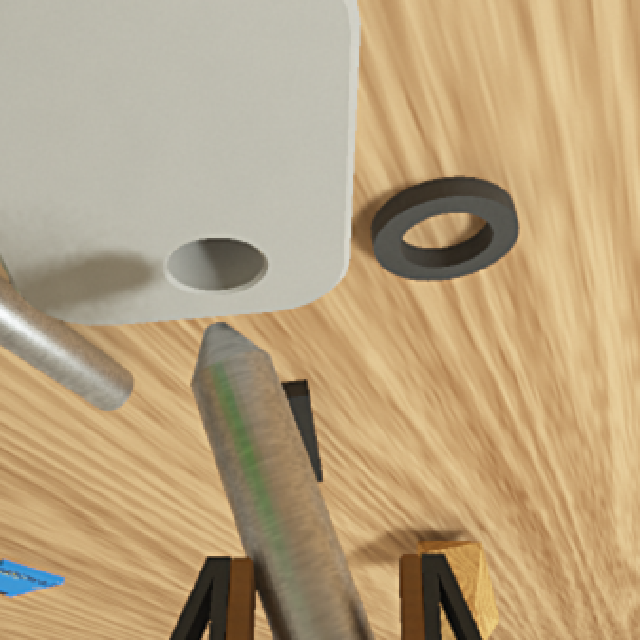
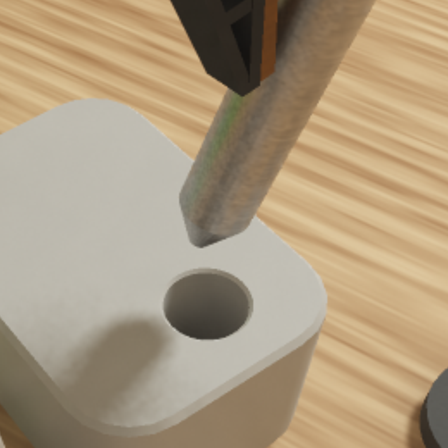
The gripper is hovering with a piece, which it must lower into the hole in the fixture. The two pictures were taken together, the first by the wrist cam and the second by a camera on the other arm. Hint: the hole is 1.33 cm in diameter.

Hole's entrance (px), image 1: [216, 268]
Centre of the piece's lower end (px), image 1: [215, 327]
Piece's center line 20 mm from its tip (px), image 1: [267, 474]
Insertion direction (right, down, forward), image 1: [-0.10, -0.82, 0.56]
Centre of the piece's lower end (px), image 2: [198, 240]
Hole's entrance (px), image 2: [206, 303]
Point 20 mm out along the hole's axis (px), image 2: [218, 207]
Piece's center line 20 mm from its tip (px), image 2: [256, 126]
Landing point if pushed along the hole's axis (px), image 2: [192, 290]
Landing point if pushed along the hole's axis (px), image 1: [213, 254]
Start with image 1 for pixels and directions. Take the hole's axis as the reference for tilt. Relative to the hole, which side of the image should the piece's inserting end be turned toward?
Right
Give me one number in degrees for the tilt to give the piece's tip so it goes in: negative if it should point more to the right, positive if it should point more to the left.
-16°
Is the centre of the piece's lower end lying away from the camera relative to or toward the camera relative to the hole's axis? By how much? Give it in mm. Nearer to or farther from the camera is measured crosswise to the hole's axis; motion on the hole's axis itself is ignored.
Toward, 3.2 mm
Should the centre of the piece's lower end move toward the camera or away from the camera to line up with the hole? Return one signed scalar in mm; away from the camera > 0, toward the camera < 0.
3.2
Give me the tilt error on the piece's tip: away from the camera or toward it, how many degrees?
Toward the camera, 7°
